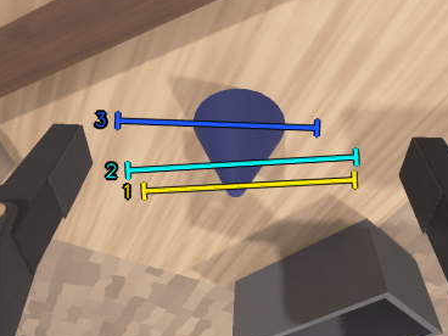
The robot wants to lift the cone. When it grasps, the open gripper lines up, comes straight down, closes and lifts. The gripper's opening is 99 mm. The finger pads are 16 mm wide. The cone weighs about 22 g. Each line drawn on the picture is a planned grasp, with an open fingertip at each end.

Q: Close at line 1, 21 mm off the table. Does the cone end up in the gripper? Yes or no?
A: No
